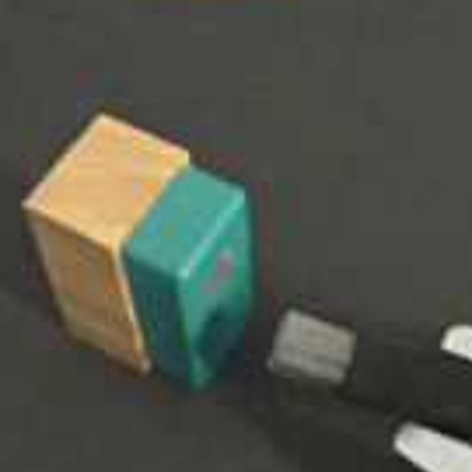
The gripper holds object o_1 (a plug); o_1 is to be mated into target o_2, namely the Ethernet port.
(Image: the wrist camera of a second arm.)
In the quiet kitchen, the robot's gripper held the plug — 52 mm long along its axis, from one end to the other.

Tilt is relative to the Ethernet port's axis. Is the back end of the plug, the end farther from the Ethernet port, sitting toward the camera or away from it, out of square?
Away from it

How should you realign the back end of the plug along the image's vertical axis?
Tilt it down

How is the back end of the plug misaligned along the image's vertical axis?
Tilted up

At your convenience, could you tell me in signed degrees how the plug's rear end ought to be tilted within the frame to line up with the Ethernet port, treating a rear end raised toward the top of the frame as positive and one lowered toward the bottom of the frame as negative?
-5°

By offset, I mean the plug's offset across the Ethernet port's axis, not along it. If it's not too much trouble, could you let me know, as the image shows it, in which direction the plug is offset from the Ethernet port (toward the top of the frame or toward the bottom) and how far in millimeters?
Toward the bottom of the frame, 7.2 mm

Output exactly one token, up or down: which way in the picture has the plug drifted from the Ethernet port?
down
